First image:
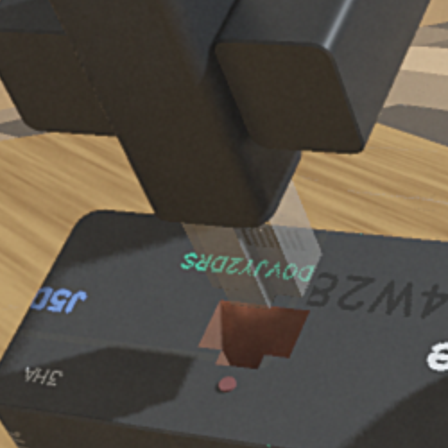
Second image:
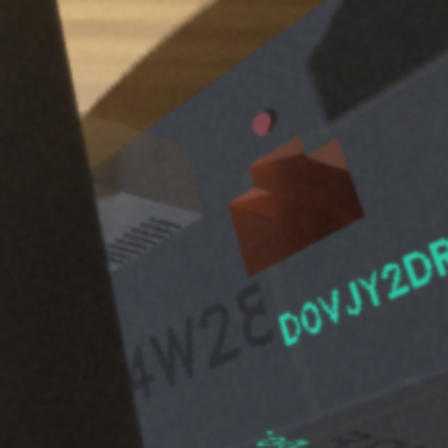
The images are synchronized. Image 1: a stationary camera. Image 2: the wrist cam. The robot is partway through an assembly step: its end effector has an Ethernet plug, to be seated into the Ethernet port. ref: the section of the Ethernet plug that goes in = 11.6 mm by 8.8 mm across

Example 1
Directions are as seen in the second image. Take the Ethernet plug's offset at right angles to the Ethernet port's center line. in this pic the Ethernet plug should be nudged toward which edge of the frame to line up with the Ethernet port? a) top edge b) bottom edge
a
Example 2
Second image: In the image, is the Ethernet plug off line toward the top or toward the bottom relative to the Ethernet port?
Toward the bottom
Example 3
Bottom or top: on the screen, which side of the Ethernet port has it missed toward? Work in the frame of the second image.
bottom
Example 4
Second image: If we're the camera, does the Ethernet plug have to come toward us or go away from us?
toward us
